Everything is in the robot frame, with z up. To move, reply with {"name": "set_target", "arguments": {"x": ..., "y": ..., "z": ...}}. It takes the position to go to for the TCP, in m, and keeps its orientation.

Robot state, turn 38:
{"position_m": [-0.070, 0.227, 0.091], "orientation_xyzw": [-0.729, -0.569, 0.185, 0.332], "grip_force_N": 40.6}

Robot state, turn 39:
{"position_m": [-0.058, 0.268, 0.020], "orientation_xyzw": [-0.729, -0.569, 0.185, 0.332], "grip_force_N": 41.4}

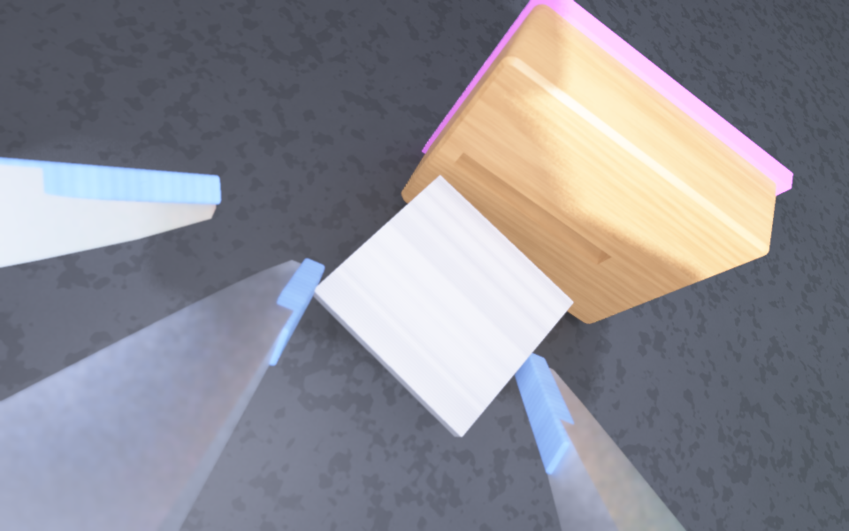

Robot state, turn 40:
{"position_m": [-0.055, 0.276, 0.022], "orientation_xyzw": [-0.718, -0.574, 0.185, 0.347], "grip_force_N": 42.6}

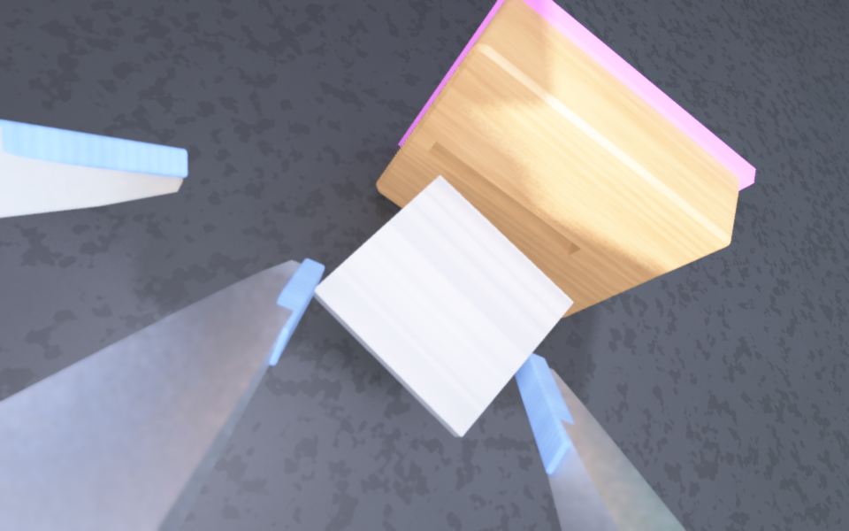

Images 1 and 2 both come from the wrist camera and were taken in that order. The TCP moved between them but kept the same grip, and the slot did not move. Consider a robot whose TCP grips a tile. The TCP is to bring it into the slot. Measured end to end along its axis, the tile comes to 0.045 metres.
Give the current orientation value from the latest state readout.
[-0.718, -0.574, 0.185, 0.347]
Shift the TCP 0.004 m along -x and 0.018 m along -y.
{"name": "set_target", "arguments": {"x": -0.059, "y": 0.258, "z": 0.022}}
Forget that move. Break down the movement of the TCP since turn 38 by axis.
[0.015, 0.049, -0.069]
